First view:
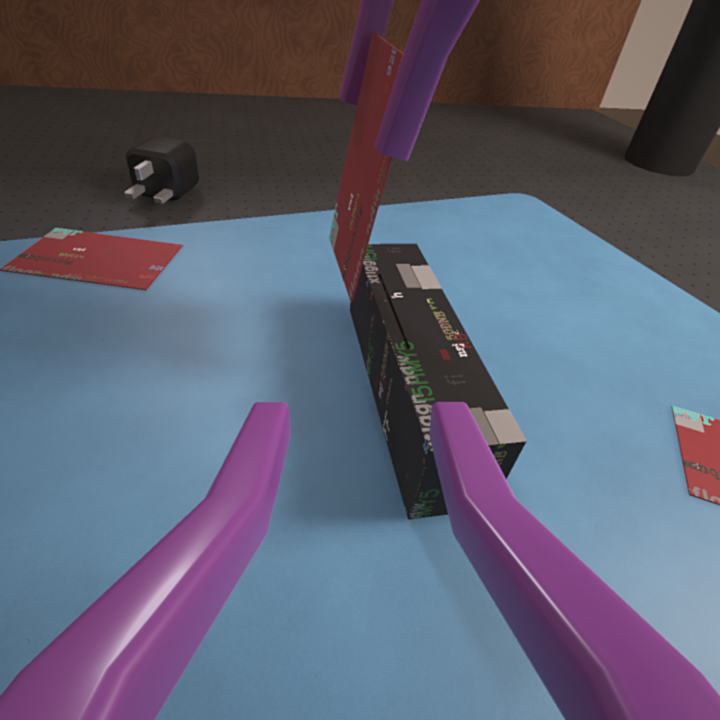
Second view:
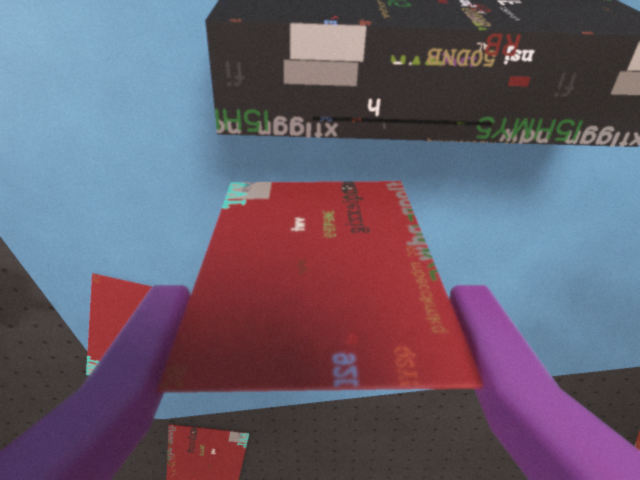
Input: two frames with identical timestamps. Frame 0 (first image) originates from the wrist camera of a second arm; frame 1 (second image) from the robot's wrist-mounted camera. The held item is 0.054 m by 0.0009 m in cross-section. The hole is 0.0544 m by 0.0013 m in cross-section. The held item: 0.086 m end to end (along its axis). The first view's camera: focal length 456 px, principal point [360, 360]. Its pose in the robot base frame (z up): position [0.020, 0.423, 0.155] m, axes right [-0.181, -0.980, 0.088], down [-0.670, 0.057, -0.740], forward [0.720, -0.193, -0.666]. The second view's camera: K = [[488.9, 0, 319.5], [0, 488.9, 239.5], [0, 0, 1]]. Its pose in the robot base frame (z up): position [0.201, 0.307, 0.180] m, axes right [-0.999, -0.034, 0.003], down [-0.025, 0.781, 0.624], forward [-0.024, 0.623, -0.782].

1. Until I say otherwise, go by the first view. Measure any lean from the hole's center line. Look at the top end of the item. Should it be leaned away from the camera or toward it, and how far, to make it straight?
Toward the camera, 2 degrees
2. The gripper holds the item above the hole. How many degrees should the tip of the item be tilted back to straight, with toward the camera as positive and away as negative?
-2°
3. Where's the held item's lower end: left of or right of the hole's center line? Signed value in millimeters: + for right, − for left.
-25.3
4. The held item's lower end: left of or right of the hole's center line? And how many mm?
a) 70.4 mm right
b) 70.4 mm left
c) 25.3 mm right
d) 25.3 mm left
d
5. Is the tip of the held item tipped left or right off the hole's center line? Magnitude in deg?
9° left
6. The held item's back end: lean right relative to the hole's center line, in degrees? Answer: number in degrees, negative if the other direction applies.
9
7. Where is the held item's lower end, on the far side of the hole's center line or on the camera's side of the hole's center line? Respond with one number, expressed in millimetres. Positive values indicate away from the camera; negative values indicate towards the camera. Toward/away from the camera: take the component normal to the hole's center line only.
19.8
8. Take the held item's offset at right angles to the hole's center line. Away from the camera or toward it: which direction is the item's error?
Away from the camera.
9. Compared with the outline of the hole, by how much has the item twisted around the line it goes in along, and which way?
Anticlockwise, 2°.
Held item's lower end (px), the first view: [339, 267]
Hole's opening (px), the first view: [392, 307]
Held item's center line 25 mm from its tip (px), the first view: [351, 216]
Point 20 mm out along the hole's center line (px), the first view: [399, 266]
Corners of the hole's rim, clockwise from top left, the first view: [378, 275], [380, 274], [409, 346], [406, 347]
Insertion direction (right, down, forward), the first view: [-0.09, 0.74, 0.67]
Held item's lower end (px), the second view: [316, 182]
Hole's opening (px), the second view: [402, 121]
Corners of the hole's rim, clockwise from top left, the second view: [315, 116], [488, 121], [487, 125], [315, 120]
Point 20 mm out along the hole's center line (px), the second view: [412, 153]
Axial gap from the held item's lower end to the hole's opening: 4.9 mm
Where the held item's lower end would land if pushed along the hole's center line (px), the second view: [316, 174]
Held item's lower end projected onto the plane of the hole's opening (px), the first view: [338, 276]
